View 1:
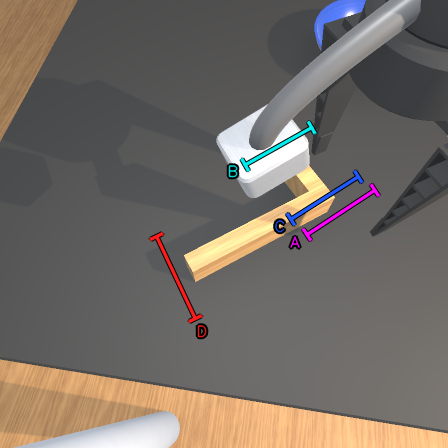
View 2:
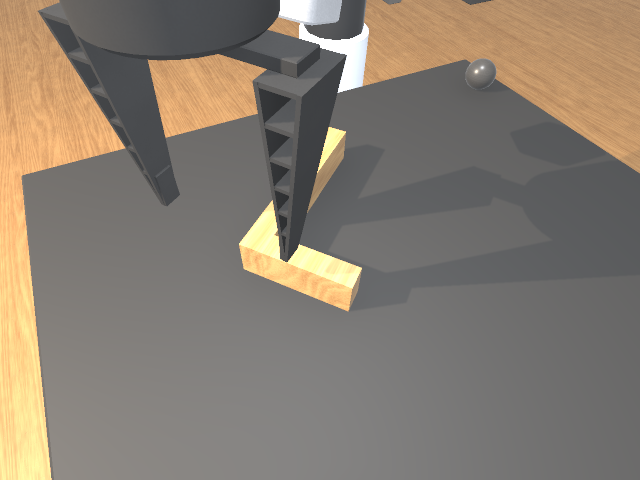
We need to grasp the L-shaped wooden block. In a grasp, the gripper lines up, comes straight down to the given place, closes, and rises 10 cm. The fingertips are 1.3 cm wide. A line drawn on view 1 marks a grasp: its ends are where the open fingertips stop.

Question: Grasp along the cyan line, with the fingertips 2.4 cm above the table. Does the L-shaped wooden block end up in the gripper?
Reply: Yes.
